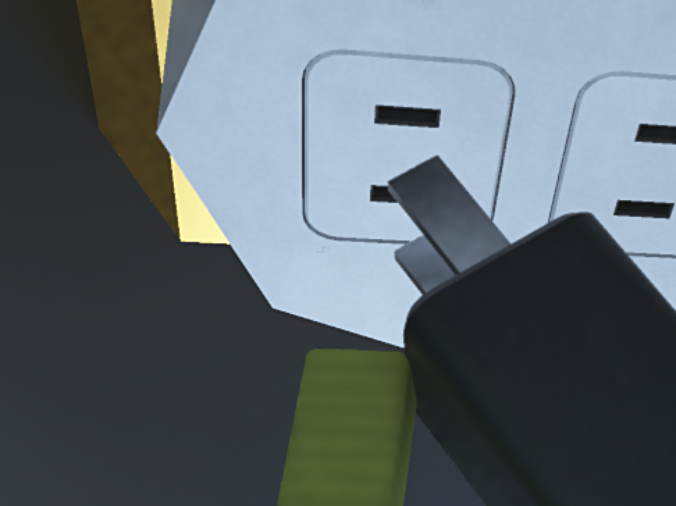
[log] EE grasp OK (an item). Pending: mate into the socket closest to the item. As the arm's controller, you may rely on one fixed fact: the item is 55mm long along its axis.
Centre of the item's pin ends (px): (413, 207)
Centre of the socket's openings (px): (404, 157)
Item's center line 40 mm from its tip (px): (633, 480)
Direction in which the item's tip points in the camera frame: [-0.58, -0.76, 0.29]
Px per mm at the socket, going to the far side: 6.2
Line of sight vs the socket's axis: 43°
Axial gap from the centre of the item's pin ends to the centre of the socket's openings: 16.1 mm
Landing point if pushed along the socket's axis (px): (410, 106)

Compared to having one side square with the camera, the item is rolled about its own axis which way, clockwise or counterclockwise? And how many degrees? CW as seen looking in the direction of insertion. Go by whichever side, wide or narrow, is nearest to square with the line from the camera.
Clockwise, 20°

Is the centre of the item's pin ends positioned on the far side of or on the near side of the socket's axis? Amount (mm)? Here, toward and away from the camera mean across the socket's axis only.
Near side, 7.8 mm

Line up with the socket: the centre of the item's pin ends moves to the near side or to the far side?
Far side

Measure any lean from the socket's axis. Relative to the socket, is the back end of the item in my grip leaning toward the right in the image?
Yes

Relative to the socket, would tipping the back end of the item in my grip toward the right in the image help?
No

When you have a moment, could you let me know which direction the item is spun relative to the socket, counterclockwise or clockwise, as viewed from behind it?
Counterclockwise

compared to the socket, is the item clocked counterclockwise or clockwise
counterclockwise

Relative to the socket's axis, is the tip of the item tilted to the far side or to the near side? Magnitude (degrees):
Near side, 8°

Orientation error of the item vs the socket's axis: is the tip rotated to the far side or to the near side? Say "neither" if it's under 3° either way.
Near side
